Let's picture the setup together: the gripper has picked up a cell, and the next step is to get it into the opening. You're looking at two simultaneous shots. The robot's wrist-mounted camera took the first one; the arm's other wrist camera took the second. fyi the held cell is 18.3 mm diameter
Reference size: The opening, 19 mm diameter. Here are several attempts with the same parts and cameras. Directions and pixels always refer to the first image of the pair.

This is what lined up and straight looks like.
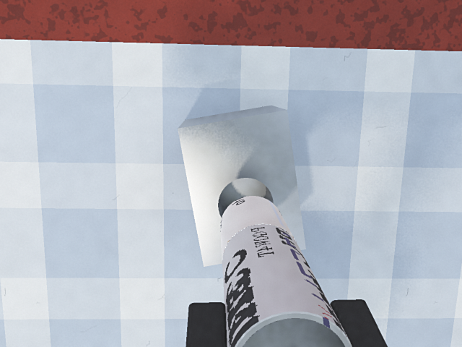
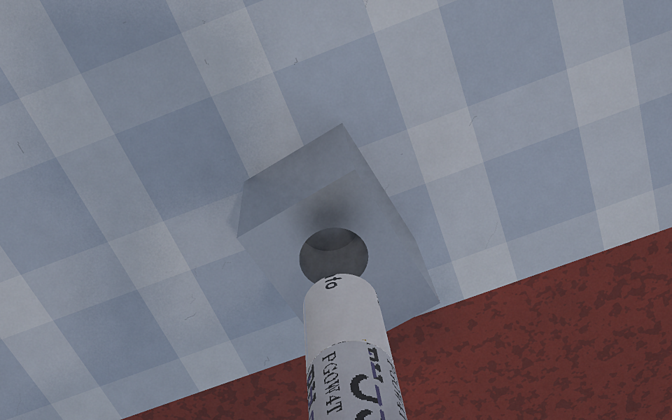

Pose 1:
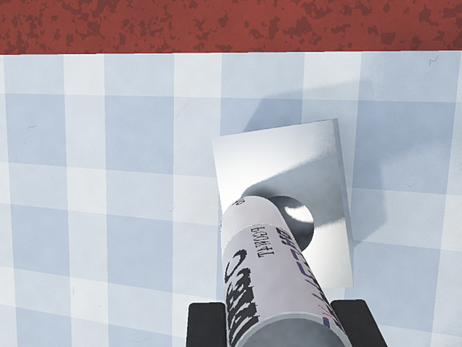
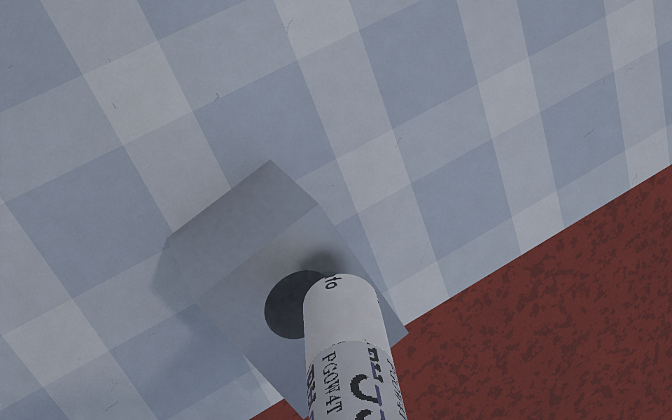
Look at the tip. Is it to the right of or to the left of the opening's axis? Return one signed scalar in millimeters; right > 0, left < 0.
-7.9
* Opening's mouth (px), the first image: [282, 226]
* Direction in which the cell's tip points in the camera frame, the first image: [-0.04, -0.20, 0.98]
